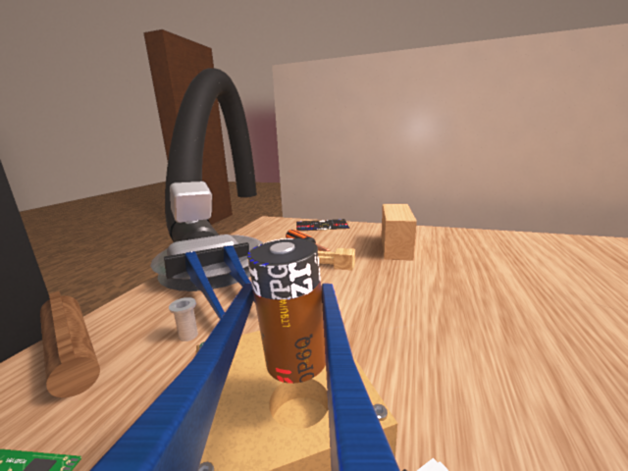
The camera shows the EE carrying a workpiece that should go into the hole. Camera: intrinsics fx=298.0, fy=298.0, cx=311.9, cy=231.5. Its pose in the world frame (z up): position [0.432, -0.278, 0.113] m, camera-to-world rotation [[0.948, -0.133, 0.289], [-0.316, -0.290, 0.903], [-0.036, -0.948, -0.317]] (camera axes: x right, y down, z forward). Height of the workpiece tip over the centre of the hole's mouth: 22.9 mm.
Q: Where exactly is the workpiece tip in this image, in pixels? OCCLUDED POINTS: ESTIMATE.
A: [296, 359]
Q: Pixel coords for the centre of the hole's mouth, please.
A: [299, 400]
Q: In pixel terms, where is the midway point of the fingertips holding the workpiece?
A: [288, 288]
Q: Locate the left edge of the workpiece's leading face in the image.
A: [266, 363]
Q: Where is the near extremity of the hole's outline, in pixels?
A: [301, 428]
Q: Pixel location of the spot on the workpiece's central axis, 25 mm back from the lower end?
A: [290, 308]
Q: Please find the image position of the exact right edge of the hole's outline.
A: [329, 397]
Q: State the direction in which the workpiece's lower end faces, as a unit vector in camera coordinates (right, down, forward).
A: [0.09, 0.94, 0.32]
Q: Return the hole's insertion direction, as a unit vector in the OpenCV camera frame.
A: [0.04, 0.95, 0.32]
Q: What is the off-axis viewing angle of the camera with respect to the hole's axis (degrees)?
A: 42
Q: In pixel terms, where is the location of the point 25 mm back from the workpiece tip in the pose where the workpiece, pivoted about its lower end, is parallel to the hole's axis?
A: [293, 308]
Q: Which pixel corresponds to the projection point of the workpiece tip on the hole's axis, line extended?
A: [296, 359]
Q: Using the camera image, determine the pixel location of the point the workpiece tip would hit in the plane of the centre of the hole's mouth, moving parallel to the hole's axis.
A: [299, 401]
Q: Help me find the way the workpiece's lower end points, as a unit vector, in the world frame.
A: [0.05, -0.02, -1.00]
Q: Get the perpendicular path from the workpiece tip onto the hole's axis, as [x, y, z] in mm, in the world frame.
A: [0.1, 0.3, 0.0]
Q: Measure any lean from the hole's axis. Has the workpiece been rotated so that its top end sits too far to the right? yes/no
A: no
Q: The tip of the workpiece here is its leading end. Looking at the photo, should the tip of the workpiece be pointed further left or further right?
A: It should be pointed further left.
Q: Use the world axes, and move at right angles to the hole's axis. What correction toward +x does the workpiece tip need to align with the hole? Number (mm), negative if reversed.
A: 0.1
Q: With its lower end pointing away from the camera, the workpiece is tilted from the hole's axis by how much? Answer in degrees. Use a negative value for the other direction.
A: 0
